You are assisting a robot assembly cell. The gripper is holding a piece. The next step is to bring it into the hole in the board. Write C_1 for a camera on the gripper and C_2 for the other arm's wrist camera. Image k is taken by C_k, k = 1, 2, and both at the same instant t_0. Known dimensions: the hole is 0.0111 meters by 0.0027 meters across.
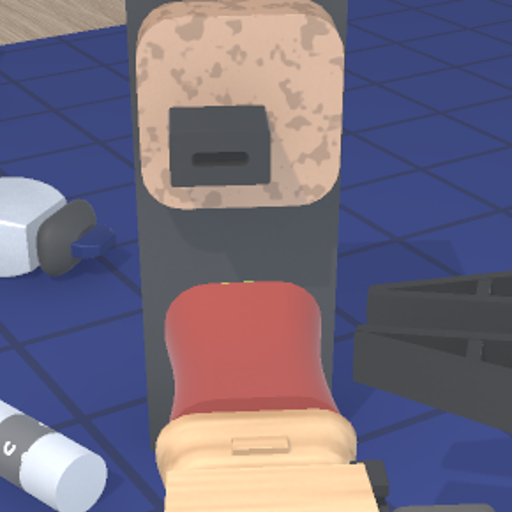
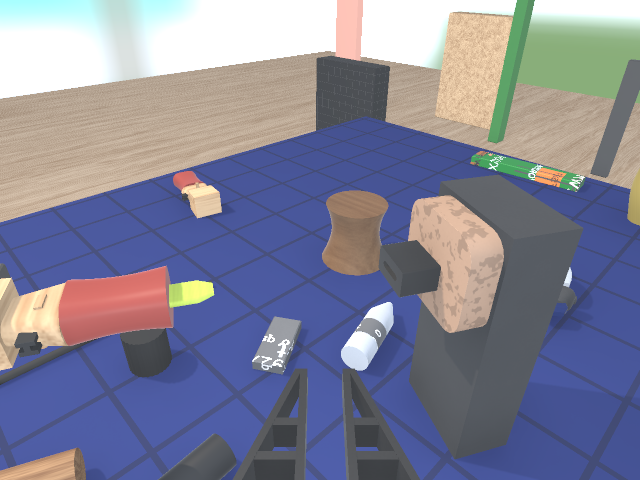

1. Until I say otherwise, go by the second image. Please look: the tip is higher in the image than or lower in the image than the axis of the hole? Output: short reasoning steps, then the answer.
Tip at (213, 288), hole at (389, 270)
Gap along the axis ≈ 61.3 mm
Pushed straight in, it lands at (391, 260)
Its miss has a component of 10.1 px up in the image
Scale that way ≈ 2.84 px/mm
Offset = 10.1 / 2.84 = 3.6 mm
Answer: higher

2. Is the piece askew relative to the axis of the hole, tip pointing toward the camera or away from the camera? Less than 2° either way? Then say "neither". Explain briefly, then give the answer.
Tip at (213, 288)
50 mm back along its center line: (37, 317)
If it were straight, that would be at (37, 317)
The difference has a component of 0.0 px away from the camera
At about 1.31 px/mm, that's 0.0 / 1.31 = 0.0 mm
Its tail end leans asin(0.0 / 50) = 0° that way
Answer: neither

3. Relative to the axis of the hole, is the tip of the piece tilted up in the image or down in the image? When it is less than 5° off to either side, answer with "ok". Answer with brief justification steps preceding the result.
Tip at (213, 288)
50 mm back along its center line: (37, 317)
If it were straight, that would be at (37, 317)
The difference has a component of 0.0 px up in the image
At about 3.46 px/mm, that's 0.0 / 3.46 = 0.0 mm
Its tail end leans asin(0.0 / 50) = 0° that way
Answer: ok

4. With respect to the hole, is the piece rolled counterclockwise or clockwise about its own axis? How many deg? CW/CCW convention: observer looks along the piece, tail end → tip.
0°

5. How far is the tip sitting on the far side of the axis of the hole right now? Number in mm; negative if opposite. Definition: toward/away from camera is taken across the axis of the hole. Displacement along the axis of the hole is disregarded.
-3.1
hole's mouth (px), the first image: (220, 159)
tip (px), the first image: (238, 285)
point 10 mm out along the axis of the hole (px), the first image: (222, 179)
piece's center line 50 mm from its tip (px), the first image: (261, 495)
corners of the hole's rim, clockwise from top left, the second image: (384, 259), (396, 276), (395, 282), (383, 265)
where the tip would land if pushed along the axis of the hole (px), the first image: (221, 134)

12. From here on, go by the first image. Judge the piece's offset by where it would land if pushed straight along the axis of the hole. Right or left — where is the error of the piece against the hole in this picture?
Right

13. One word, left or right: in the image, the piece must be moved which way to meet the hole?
left
